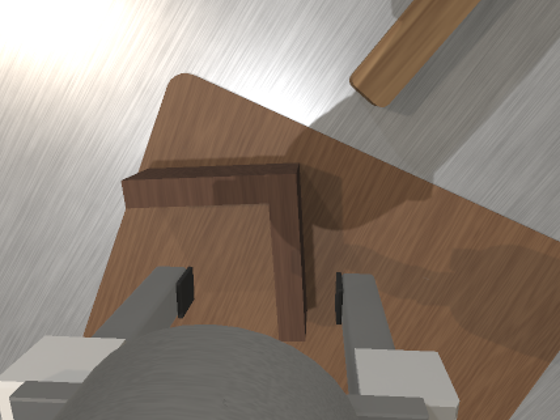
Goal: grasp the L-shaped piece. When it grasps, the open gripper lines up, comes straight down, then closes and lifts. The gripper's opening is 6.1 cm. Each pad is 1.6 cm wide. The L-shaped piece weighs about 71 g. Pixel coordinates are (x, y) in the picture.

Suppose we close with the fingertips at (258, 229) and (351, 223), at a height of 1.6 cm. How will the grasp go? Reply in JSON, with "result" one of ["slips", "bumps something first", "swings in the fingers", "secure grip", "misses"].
{"result": "secure grip"}
